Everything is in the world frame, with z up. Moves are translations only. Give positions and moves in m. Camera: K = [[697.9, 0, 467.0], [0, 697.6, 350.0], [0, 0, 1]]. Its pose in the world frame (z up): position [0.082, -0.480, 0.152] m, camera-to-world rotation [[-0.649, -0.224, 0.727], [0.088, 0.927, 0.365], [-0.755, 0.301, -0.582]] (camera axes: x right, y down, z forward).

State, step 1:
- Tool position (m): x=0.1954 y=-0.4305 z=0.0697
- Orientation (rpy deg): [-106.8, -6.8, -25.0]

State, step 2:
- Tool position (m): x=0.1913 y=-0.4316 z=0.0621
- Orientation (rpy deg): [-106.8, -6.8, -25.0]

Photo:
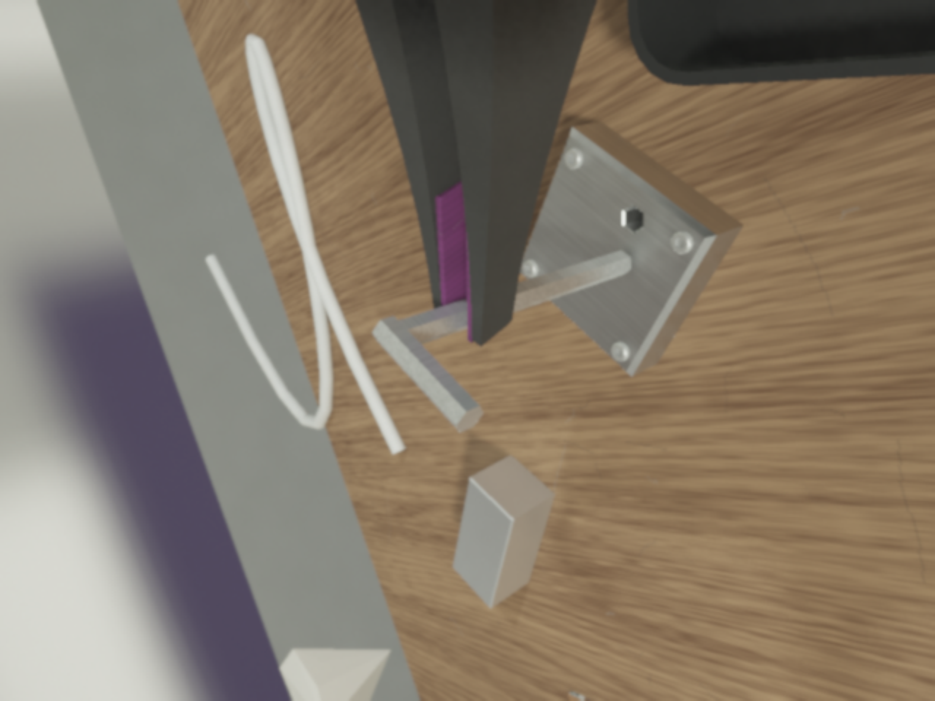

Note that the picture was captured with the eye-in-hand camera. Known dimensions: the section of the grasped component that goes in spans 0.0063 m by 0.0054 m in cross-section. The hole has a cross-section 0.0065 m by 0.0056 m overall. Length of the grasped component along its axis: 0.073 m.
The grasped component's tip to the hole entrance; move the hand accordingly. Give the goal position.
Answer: x=0.1885 y=-0.4426 z=0.0619

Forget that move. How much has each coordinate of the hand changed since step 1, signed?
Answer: x=-0.0041 y=-0.0011 z=-0.0076

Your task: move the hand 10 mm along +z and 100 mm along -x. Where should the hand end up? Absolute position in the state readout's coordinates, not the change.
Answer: x=0.0913 y=-0.4316 z=0.0721
